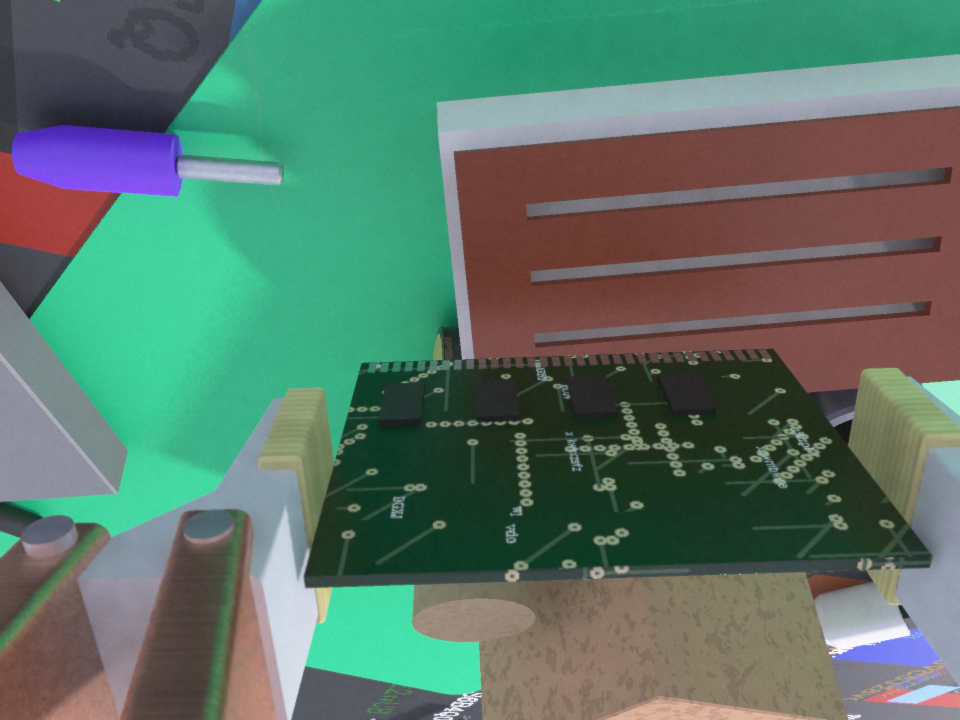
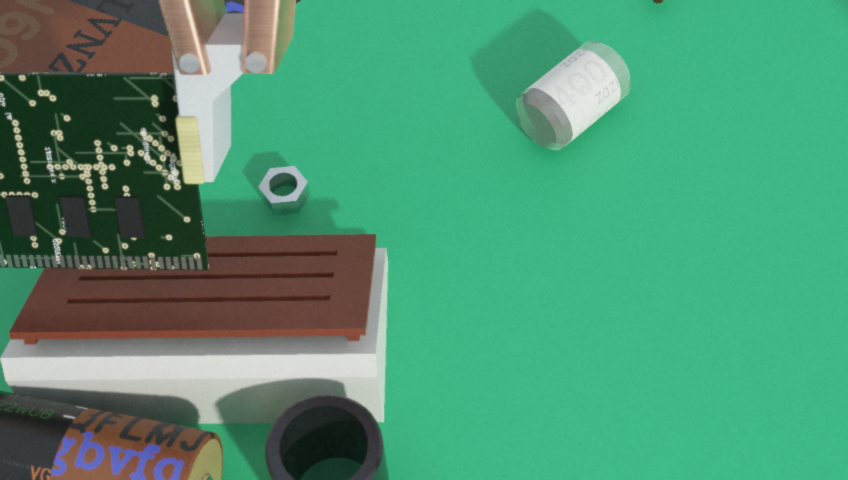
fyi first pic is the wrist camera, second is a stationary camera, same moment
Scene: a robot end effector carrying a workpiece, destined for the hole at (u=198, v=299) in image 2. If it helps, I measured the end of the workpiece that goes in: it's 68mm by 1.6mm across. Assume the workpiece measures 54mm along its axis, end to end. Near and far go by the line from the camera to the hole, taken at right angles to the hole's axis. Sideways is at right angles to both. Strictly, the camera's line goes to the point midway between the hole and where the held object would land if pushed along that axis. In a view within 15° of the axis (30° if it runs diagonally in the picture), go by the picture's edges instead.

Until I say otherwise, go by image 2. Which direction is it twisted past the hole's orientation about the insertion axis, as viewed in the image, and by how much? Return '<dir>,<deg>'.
clockwise,3

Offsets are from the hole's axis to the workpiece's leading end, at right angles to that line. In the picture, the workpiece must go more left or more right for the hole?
More right

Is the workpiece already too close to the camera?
No

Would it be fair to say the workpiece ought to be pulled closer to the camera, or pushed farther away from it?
pulled

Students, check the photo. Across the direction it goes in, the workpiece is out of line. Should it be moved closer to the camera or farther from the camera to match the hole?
Closer
